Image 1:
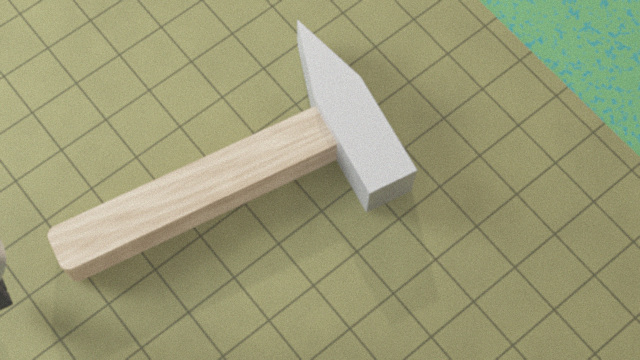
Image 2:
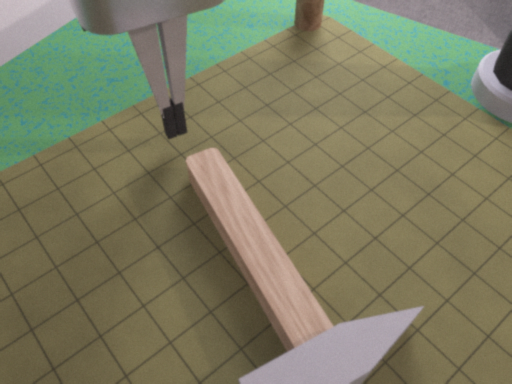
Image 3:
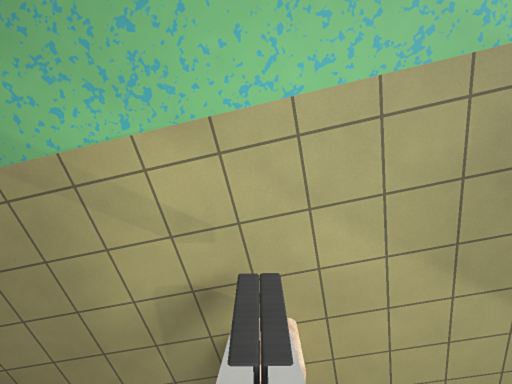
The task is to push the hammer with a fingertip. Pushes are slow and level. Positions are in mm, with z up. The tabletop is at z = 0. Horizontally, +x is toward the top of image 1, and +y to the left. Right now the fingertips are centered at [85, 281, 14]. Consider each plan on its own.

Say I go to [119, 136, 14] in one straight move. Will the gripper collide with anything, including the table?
Yes

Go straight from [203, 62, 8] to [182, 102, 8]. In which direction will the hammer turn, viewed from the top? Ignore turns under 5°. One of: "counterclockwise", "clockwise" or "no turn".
no turn

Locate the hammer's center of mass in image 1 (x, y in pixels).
[338, 131]

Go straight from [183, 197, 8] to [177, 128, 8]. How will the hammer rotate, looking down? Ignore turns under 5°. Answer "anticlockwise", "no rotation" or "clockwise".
anticlockwise

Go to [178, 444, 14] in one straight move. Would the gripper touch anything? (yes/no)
no

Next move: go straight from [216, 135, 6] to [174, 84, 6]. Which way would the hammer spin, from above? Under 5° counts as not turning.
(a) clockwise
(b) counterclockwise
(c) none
c

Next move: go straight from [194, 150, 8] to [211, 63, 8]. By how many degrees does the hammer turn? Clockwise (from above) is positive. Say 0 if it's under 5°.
43

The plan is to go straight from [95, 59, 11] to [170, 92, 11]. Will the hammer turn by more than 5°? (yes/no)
no

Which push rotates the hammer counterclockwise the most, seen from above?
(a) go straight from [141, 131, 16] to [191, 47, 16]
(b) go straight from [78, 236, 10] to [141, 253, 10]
(a)

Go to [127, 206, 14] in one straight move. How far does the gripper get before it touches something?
About 31 mm

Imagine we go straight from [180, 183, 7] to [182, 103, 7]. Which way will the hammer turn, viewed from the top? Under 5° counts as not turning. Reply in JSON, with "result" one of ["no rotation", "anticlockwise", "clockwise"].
{"result": "anticlockwise"}

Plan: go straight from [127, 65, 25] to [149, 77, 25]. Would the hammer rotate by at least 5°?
No.

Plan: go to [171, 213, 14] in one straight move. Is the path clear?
No

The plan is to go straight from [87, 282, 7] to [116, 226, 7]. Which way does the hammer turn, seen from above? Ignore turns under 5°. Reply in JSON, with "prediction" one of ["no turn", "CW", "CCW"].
{"prediction": "no turn"}
